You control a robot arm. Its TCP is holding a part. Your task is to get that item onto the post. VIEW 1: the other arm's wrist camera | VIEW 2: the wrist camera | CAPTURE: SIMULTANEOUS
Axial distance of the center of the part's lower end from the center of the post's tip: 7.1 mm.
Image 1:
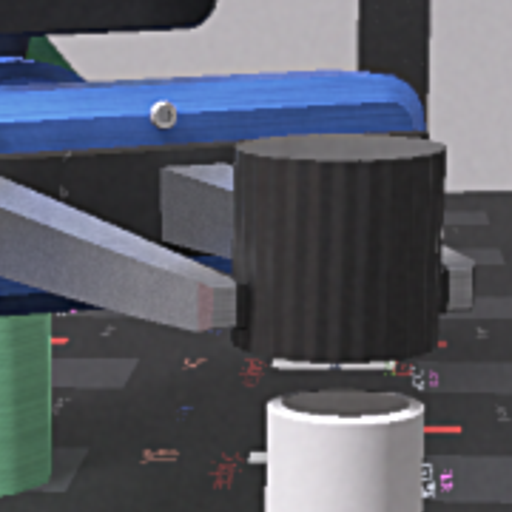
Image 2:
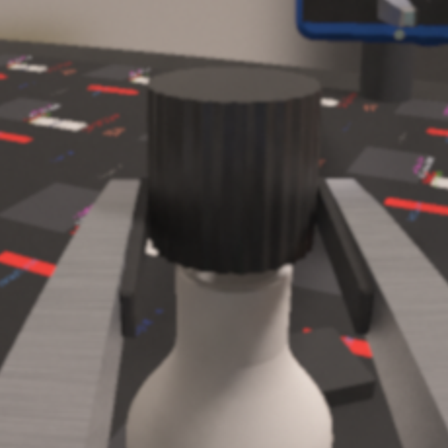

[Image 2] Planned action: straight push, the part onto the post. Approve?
No. Tilt the part's tail end 2.0° toward the viewer, pivoting on its lower end. Shift the part 5.4 mm away from the viewer. Then push it straight on.
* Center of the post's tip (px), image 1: (345, 403)
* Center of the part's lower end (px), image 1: (333, 341)
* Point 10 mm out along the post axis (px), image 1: (346, 326)
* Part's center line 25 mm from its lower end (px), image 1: (339, 147)
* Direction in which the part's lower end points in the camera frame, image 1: [0.03, 0.96, 0.26]
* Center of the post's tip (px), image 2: (234, 262)
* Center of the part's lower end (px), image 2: (231, 238)
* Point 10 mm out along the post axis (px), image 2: (235, 208)
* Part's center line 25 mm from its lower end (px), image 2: (234, 83)
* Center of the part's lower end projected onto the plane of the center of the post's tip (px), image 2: (230, 277)
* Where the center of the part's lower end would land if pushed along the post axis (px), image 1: (332, 395)
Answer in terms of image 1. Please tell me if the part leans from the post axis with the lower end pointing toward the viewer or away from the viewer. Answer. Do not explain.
Away
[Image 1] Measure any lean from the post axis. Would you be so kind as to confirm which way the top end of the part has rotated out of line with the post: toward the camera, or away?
Toward
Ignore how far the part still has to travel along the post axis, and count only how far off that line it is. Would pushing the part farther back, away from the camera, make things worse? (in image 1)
Yes
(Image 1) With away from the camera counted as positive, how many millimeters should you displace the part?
-5.1 mm
